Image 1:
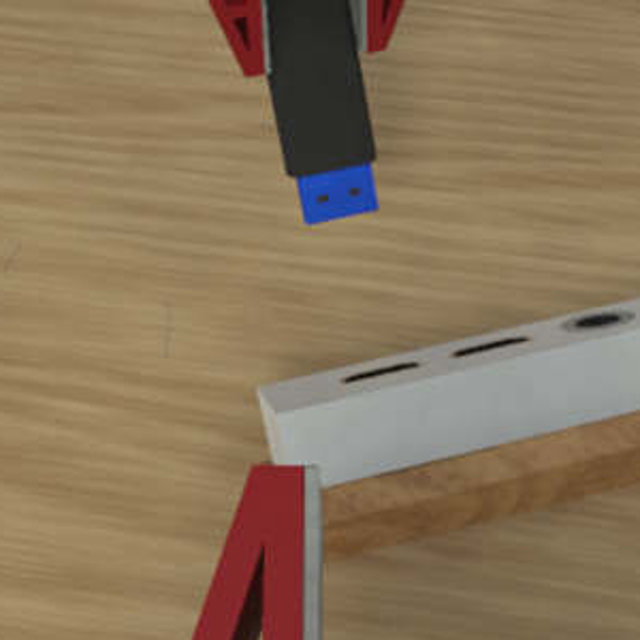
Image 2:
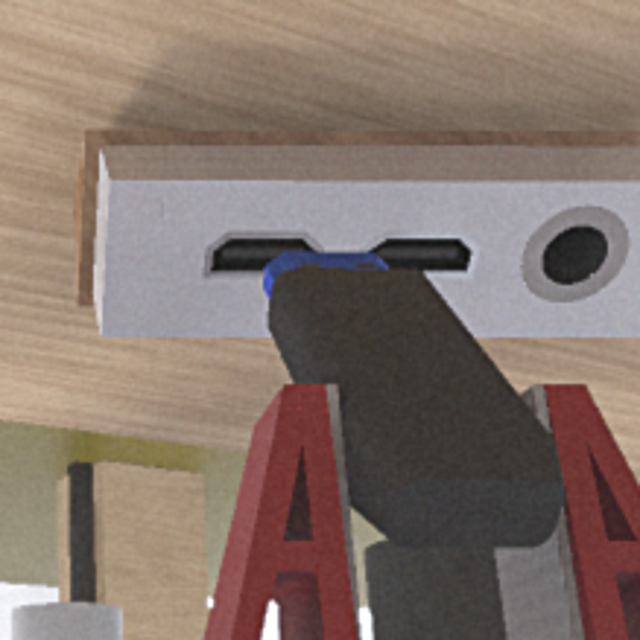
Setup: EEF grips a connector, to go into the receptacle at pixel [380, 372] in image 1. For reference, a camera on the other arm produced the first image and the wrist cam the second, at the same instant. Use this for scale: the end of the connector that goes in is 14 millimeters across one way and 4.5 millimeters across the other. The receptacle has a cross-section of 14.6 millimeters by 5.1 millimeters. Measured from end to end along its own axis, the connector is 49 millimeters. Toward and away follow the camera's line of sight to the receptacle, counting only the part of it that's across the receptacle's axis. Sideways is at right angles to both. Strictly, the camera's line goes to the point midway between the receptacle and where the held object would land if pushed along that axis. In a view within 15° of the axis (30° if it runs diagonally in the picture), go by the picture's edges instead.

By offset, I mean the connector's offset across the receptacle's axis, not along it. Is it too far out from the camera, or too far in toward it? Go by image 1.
Too far out from the camera, 10.3 mm.
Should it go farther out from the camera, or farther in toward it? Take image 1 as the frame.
Farther in toward the camera, 10.3 mm.
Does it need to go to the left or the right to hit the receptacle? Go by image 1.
right
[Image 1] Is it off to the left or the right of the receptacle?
left
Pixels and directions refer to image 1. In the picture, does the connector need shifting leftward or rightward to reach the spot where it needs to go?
It needs shifting rightward.
